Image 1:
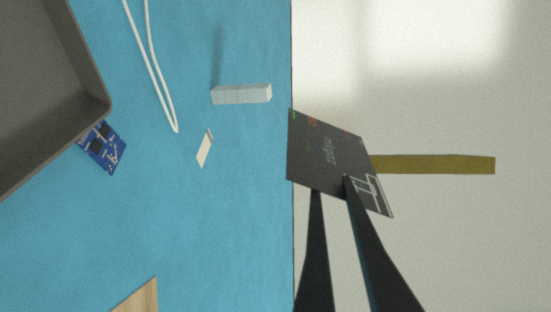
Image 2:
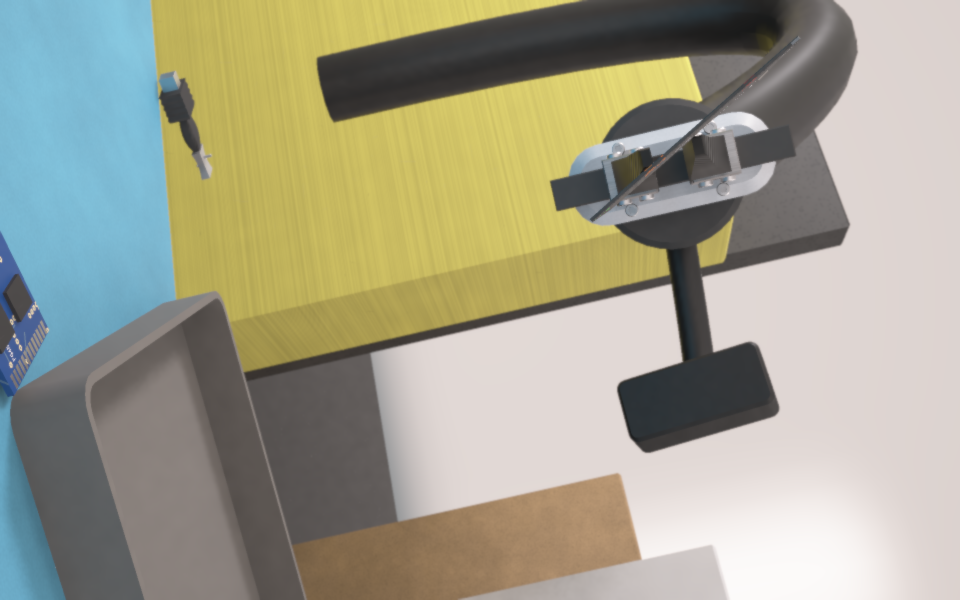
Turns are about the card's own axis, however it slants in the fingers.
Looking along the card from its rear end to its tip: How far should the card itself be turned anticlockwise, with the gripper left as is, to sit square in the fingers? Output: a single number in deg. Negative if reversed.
29
